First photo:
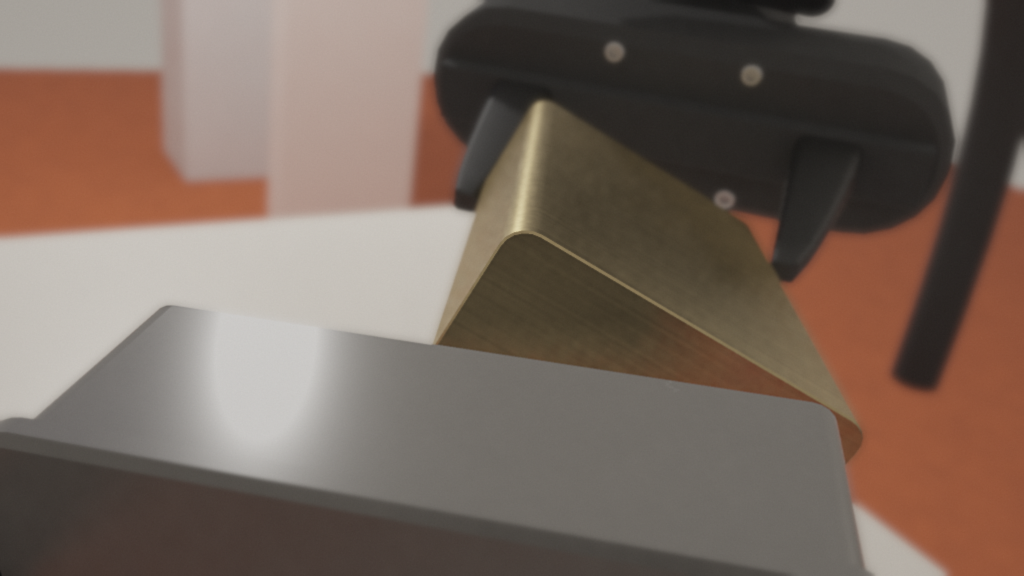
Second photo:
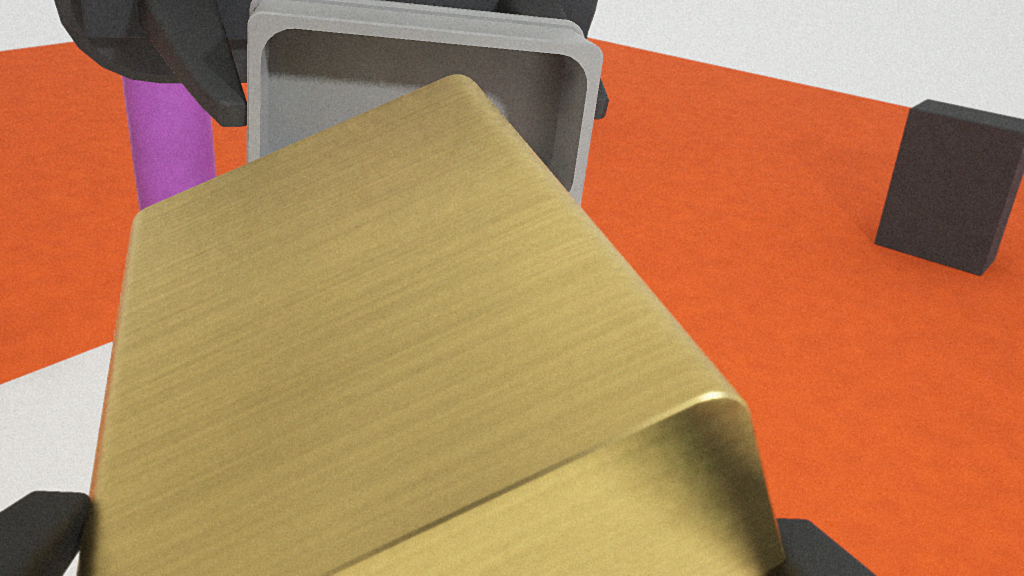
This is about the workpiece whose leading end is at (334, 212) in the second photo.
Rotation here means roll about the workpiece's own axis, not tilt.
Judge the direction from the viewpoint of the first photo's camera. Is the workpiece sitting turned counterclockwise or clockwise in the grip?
Clockwise
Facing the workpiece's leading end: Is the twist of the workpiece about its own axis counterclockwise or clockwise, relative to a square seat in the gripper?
Clockwise
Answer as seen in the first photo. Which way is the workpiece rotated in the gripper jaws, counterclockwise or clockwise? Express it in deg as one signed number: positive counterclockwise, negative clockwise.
-24
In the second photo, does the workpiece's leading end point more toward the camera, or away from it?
Away
